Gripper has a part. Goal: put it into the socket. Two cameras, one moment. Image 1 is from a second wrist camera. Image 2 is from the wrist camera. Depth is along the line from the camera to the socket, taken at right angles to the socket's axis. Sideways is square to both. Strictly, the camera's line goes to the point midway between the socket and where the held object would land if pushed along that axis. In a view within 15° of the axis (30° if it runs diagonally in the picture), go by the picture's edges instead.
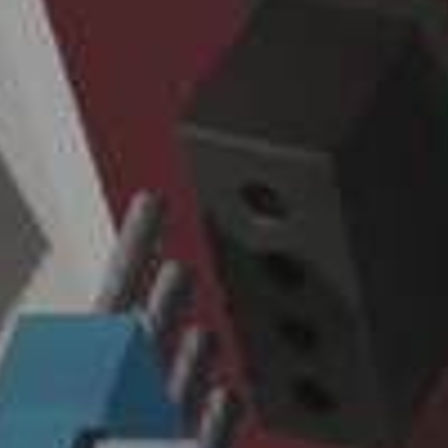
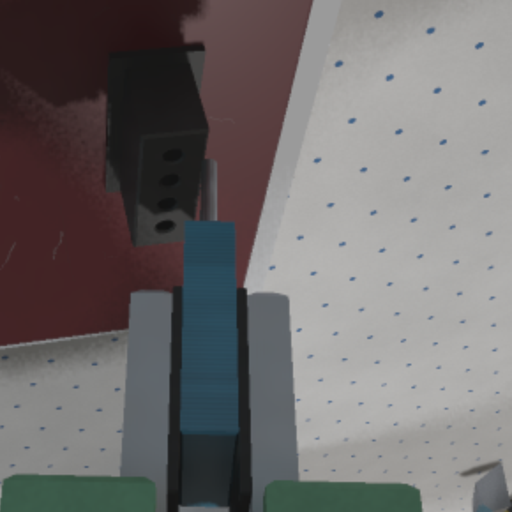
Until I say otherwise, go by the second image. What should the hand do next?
Swing the part's back end 12 degrees to the right and 3 degrees further from the camera, pivoting on its leading end. Roll it 4 degrees clockwise, as seen from its back end. Move the part 4.9 mm to the left and 1.3 mm nearer to the camera. Then slide it straight in.
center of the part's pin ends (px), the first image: (192, 306)
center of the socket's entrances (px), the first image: (288, 305)
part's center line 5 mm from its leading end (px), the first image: (171, 368)
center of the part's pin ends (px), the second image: (207, 199)
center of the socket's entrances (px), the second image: (168, 193)
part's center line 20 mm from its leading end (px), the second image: (207, 326)
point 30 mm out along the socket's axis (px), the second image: (218, 389)
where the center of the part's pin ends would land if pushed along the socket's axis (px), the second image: (204, 189)
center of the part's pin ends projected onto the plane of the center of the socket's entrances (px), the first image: (205, 286)
